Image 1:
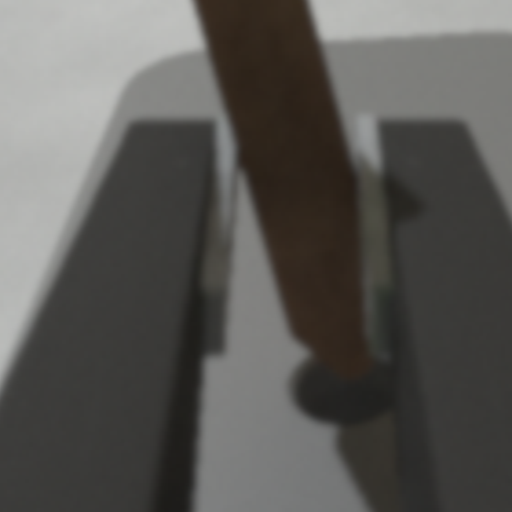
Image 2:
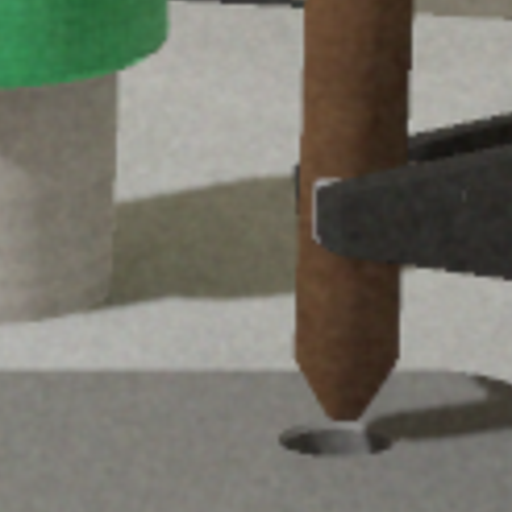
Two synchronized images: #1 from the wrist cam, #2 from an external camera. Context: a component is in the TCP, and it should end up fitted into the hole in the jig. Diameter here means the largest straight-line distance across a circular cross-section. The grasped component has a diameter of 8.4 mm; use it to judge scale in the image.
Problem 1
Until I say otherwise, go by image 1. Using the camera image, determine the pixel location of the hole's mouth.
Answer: (347, 382)
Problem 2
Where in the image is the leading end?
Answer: (354, 366)
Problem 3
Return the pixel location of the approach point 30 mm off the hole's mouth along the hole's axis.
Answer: (304, 35)
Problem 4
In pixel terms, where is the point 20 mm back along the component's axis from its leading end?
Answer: (292, 145)
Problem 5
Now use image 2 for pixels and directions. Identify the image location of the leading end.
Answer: (344, 414)
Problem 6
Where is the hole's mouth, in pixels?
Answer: (338, 439)
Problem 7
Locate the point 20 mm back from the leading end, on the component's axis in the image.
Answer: (352, 183)
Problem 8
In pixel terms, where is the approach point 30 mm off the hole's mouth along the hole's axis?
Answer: (339, 75)
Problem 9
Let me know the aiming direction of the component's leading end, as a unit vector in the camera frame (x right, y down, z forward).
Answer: [-0.05, 0.93, 0.37]
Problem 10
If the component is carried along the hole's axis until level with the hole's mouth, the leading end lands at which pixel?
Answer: (344, 436)
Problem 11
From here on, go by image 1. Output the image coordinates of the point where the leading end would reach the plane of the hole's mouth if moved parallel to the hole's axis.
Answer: (357, 386)
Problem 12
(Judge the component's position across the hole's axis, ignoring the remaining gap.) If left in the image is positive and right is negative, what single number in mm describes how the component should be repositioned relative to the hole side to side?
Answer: +0.7 mm
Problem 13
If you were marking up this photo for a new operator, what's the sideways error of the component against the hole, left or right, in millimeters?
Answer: Right, 0.7 mm
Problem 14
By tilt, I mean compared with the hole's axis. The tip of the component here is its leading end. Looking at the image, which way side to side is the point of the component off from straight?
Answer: Right
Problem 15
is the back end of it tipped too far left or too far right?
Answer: left
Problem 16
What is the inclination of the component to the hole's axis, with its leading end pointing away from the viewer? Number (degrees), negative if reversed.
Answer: +0.6
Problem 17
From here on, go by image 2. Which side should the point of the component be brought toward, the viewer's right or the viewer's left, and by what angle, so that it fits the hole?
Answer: The viewer's right, 1.8°
